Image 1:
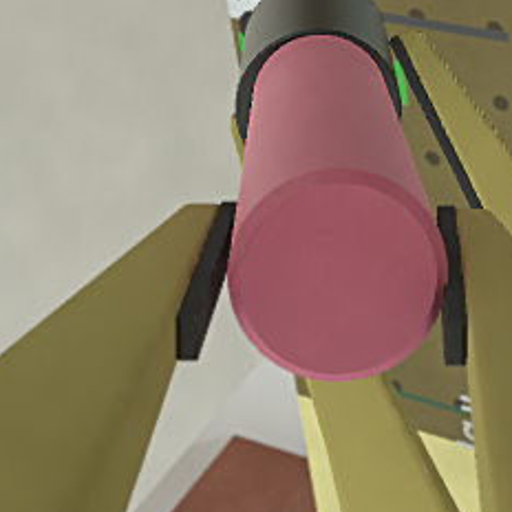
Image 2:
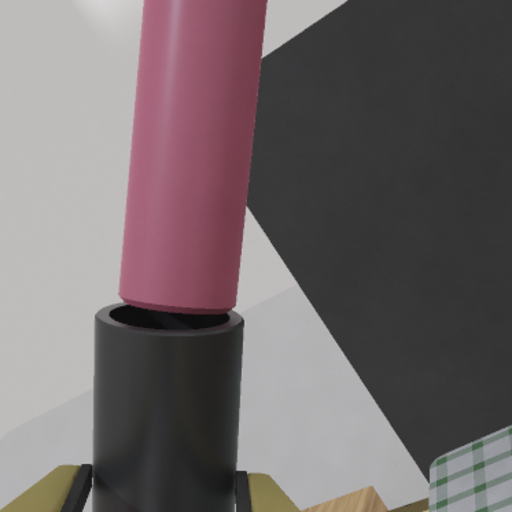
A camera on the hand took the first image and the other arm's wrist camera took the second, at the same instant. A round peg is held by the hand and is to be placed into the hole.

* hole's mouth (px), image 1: (318, 110)
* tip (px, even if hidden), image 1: (320, 99)
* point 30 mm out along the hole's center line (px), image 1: (321, 181)
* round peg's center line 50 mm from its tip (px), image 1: (328, 179)
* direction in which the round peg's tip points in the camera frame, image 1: [-0.08, -0.10, 0.99]
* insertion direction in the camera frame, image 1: [-0.08, -0.22, 0.97]
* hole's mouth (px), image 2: (169, 315)
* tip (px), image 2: (176, 306)
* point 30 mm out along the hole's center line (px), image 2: (175, 125)
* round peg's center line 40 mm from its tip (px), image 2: (200, 54)
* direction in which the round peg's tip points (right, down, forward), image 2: [-0.09, 0.99, 0.13]
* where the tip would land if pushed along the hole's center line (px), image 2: (176, 313)
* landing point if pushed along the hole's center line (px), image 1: (320, 97)

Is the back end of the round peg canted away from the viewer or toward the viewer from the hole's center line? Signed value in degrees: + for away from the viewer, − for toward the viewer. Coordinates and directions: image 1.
-7

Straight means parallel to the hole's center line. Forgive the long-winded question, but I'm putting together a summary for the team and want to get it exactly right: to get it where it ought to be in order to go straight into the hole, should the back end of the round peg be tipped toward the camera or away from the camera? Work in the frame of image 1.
Away

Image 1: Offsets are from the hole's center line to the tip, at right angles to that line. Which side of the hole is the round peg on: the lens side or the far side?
the lens side

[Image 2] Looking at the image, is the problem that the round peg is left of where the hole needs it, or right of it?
It's right of it.

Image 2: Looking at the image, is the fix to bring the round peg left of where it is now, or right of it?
The fix is to bring it left.
